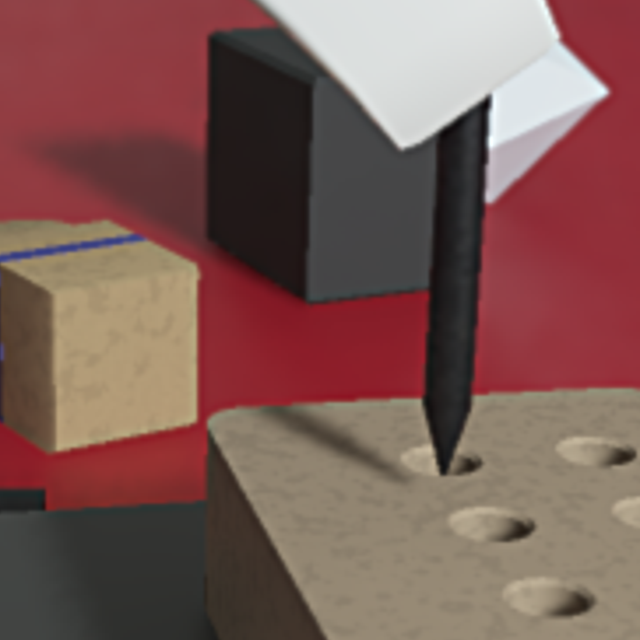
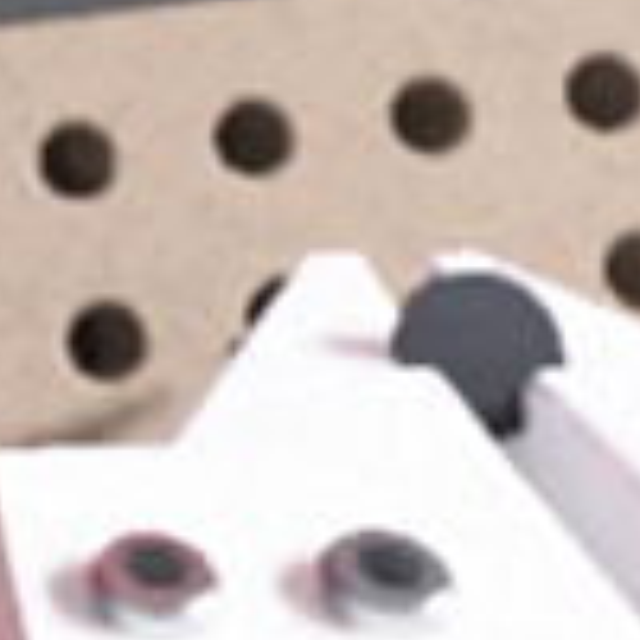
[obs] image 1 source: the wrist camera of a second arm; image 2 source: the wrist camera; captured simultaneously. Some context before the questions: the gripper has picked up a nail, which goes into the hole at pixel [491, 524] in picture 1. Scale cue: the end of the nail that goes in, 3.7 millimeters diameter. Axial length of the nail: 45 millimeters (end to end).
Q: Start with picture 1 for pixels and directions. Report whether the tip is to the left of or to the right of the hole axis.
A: left
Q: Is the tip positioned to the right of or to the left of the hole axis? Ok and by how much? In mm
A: 3.9 mm left
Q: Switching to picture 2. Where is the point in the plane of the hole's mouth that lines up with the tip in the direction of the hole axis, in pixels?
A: (223, 363)
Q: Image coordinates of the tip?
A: (231, 363)
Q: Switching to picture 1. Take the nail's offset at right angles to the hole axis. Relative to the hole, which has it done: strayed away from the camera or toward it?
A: away
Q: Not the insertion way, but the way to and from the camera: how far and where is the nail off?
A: 3.9 mm too far from the camera
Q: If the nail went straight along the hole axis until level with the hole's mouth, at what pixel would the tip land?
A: (441, 501)
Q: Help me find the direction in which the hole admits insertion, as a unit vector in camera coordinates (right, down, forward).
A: [-0.04, 0.91, 0.41]
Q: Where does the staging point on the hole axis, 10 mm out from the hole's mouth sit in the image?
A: (500, 398)
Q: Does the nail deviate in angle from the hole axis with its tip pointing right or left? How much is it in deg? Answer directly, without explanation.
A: 0 degrees
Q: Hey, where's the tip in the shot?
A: (443, 474)
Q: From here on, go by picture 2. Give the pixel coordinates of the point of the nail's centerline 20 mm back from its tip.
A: (320, 359)
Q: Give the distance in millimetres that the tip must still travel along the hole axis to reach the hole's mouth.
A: 2.2 mm
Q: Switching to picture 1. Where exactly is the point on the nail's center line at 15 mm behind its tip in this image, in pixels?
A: (454, 284)
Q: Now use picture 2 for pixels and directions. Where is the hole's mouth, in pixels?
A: (285, 319)
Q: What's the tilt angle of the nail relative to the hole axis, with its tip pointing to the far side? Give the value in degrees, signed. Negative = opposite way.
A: 0
